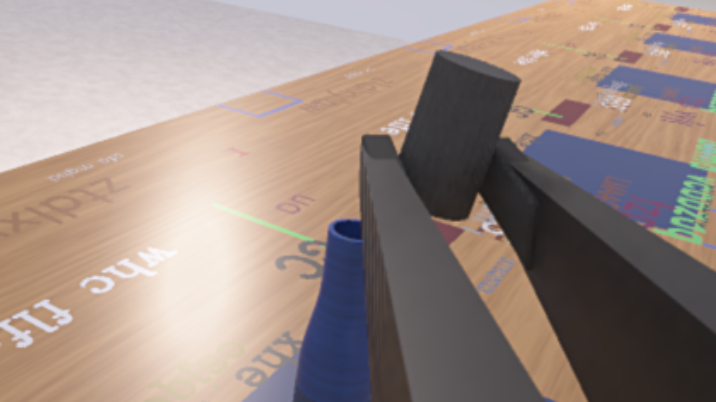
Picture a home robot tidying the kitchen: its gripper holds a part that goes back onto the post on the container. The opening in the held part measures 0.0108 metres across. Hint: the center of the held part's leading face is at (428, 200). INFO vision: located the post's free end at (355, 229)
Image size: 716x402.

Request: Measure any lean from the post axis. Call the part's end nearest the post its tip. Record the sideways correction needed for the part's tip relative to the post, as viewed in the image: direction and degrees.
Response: Right, 11°
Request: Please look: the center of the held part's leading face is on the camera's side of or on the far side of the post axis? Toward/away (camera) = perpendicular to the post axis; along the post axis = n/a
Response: Far side
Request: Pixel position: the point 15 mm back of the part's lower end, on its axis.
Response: (455, 127)
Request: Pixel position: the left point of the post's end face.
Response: (328, 225)
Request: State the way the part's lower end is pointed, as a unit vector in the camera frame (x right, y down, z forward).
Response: [-0.29, 0.93, 0.21]
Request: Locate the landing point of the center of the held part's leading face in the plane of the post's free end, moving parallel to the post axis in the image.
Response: (423, 234)
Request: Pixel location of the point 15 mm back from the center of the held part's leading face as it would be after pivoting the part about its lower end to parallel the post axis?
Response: (439, 124)
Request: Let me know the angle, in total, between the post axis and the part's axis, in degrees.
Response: 11
